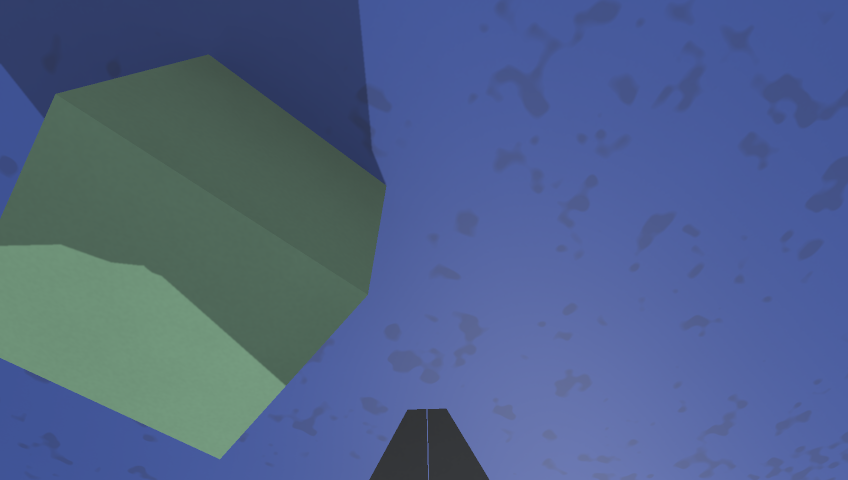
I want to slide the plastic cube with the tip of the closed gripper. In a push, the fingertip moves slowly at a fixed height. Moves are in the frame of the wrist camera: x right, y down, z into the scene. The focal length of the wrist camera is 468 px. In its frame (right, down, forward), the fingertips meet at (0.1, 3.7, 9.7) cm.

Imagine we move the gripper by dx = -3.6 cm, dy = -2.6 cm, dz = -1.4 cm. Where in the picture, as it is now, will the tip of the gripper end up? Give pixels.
(227, 304)

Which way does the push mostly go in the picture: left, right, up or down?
left

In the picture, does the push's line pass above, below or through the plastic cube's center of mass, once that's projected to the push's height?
Through it

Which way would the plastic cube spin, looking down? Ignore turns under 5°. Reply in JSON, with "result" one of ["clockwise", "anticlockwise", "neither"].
{"result": "neither"}

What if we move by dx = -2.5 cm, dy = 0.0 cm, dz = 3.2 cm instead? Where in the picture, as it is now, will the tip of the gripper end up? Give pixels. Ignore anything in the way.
(335, 375)

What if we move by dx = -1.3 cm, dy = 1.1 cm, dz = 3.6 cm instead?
(381, 410)
